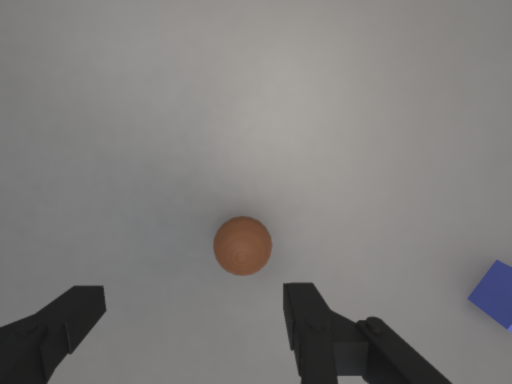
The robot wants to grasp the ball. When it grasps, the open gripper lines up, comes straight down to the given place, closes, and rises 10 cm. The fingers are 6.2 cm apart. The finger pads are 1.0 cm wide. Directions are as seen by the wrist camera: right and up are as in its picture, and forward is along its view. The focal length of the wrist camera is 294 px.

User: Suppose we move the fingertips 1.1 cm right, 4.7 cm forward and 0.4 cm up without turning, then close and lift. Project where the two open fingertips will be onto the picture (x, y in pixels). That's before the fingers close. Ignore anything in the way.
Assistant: (174, 256) and (295, 254)

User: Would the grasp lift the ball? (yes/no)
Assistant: no
